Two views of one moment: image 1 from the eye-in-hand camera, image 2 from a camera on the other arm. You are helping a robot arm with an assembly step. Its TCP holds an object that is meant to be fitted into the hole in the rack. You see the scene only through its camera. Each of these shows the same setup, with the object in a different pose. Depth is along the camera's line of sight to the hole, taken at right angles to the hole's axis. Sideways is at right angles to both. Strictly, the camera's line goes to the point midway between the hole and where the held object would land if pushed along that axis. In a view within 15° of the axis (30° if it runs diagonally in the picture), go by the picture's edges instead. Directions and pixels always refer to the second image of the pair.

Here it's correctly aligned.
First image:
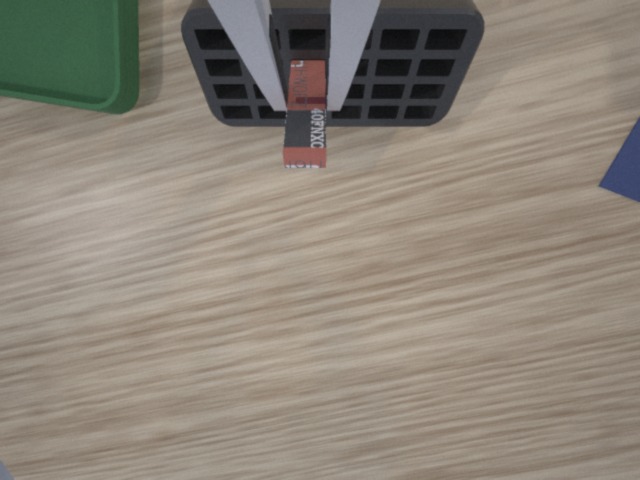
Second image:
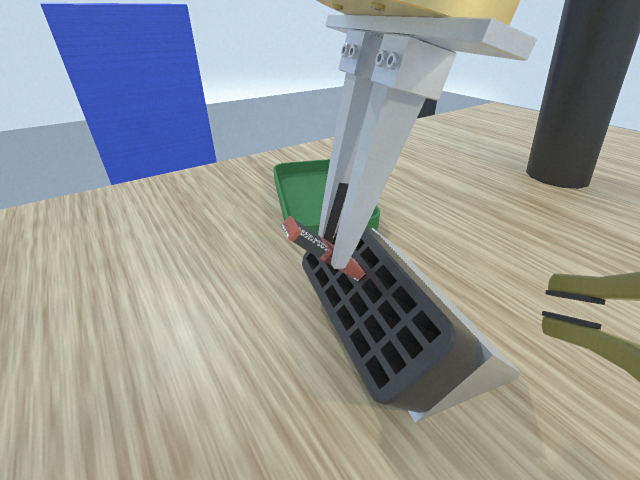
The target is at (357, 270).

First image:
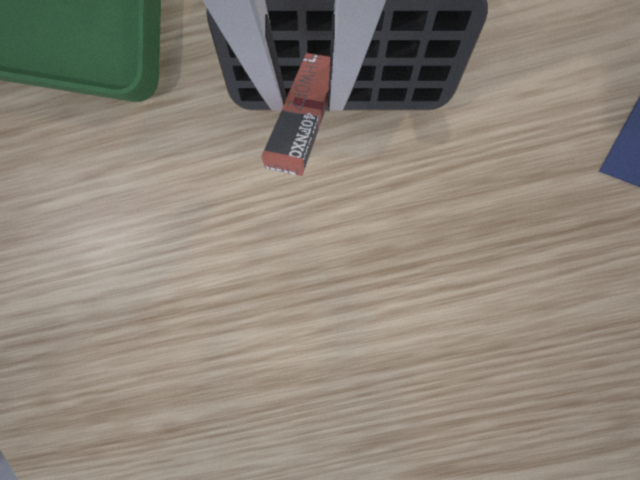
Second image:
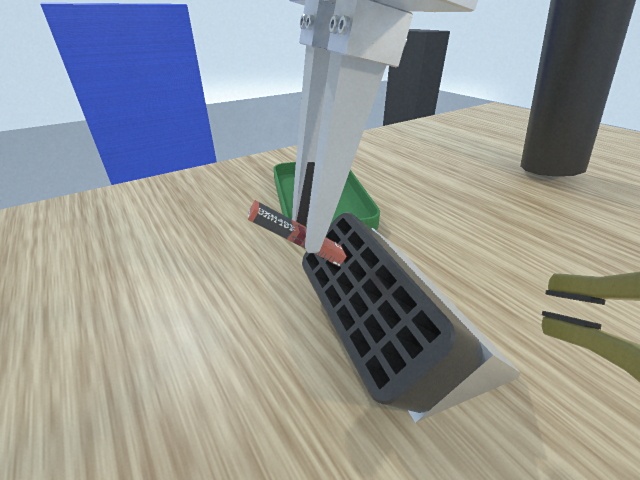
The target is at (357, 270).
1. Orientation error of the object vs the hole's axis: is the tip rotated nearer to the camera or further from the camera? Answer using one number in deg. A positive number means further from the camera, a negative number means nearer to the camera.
-17
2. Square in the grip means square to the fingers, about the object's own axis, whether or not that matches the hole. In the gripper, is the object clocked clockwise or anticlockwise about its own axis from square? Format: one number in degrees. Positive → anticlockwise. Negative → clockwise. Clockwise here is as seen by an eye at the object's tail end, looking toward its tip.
1
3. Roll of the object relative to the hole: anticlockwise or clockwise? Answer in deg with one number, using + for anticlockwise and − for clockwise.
0
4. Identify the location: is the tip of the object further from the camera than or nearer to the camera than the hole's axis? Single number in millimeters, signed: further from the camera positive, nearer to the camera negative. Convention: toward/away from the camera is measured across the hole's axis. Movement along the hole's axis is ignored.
-0.2
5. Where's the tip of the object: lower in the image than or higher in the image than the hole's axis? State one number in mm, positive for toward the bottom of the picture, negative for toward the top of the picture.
-2.0
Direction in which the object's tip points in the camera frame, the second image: [0.83, 0.44, 0.35]

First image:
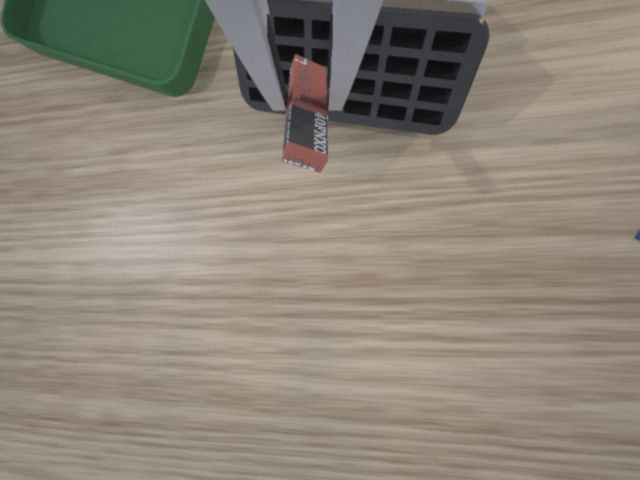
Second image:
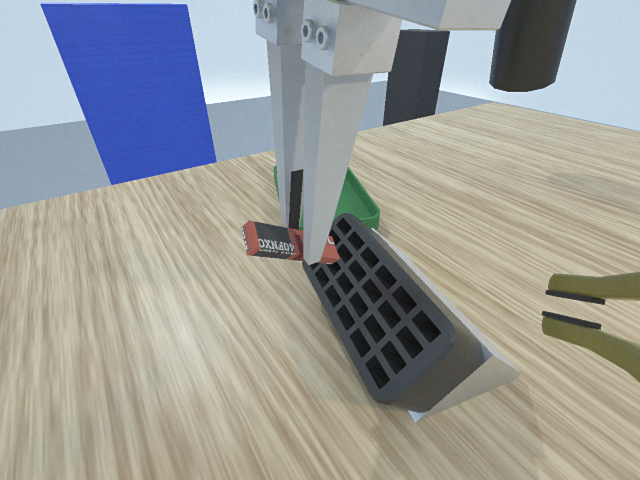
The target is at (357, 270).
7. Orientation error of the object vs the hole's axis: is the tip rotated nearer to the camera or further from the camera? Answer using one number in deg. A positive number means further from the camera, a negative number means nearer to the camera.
11
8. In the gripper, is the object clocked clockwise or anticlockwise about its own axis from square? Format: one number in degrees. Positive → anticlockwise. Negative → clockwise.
-23
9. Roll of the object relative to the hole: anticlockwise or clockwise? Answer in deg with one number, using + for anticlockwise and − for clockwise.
-23
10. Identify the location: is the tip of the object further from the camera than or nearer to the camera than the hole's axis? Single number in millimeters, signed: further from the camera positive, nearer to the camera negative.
1.9
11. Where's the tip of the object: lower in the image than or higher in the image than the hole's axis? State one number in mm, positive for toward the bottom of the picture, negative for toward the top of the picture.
-1.9
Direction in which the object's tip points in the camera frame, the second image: [0.68, 0.12, 0.72]

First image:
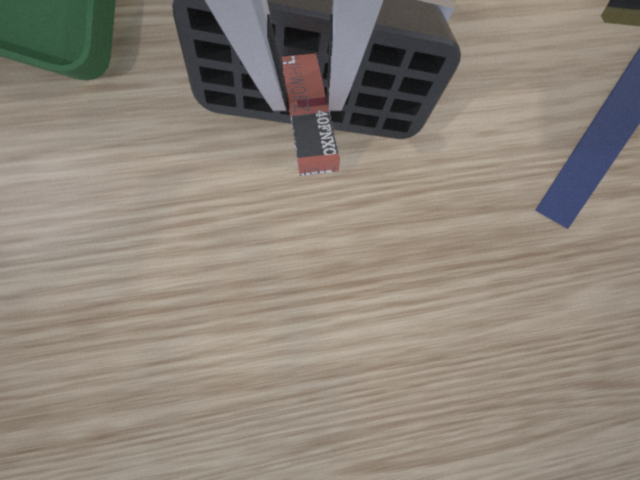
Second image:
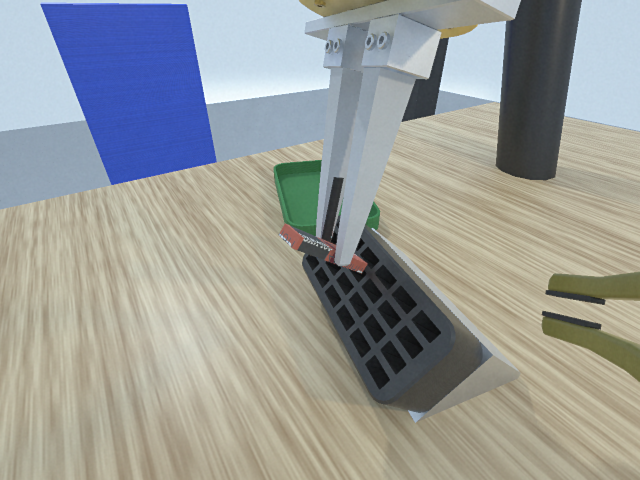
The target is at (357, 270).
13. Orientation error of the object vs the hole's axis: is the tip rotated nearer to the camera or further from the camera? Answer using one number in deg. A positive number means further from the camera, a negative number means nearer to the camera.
8
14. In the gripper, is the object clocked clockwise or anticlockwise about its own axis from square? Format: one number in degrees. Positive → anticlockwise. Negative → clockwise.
-1
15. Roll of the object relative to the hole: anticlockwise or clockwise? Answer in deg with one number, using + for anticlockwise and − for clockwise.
10
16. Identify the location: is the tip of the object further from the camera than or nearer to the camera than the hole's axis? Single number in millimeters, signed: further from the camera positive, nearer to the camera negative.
-0.9
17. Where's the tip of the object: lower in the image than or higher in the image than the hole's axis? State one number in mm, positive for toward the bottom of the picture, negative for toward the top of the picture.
-4.0
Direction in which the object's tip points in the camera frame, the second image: [0.64, 0.27, 0.72]

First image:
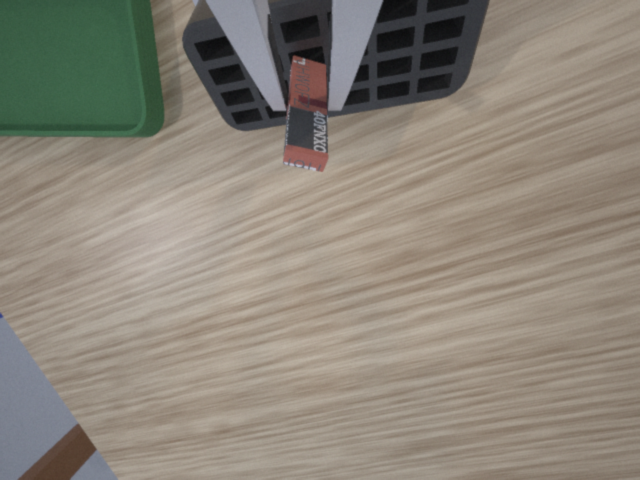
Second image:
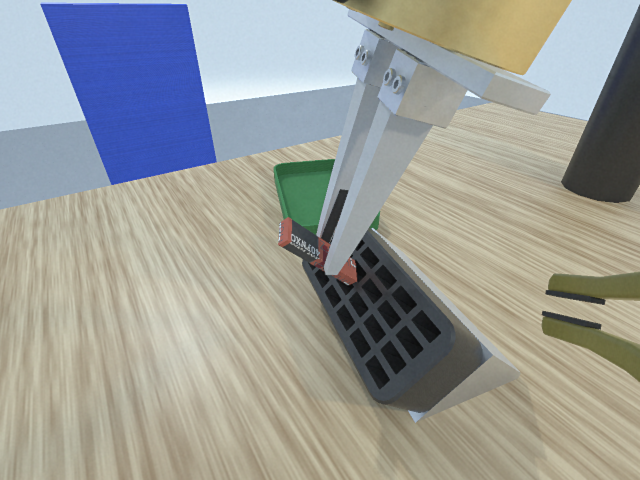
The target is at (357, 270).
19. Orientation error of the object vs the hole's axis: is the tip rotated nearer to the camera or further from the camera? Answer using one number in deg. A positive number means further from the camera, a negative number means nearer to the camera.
0
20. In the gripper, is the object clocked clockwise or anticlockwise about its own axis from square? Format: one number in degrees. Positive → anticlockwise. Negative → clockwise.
-16
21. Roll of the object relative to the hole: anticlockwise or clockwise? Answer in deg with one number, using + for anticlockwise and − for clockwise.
-27
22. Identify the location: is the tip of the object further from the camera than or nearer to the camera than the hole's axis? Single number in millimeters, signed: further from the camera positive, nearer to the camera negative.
0.9
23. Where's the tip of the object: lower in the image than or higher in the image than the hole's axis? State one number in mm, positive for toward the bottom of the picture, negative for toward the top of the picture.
2.8
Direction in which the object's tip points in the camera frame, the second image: [0.66, 0.43, 0.61]

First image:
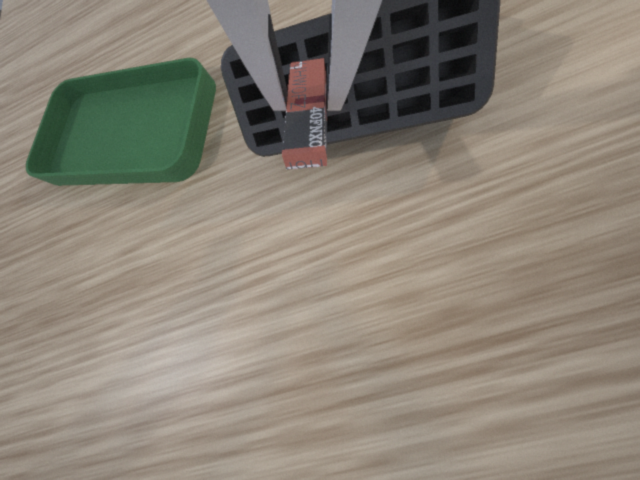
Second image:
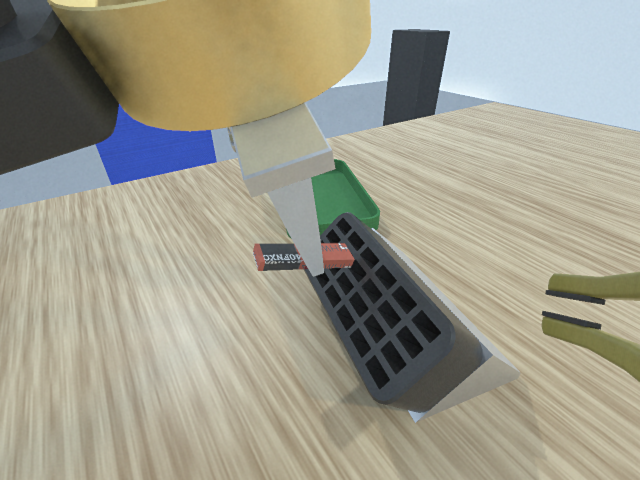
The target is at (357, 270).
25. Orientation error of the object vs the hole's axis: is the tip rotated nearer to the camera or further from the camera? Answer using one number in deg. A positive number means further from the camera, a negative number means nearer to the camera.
-7
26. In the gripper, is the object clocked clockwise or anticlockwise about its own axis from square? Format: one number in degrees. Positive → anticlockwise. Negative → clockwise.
8
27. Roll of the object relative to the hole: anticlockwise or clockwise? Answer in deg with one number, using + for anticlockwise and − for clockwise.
-7
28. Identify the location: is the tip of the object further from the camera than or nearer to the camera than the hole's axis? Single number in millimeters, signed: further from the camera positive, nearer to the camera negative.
5.7
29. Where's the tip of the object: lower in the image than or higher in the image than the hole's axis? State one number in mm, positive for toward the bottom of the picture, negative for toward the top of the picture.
-4.6
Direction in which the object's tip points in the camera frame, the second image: [0.90, 0.00, 0.45]
